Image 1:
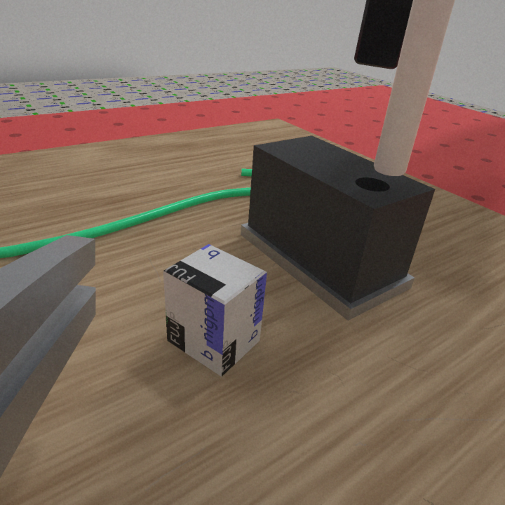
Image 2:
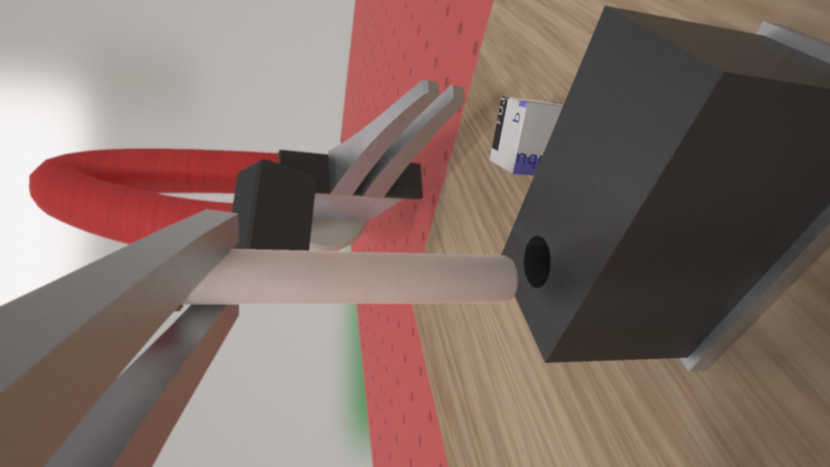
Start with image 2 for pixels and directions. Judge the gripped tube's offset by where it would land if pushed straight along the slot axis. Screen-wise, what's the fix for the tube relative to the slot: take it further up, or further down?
Take it further up on the screen.
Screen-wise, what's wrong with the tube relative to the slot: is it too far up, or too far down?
It's too far down on the screen.
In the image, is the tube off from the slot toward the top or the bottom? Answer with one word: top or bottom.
bottom
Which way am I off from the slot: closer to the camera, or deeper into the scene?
Deeper into the scene.
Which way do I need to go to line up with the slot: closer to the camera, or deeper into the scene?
Closer to the camera.
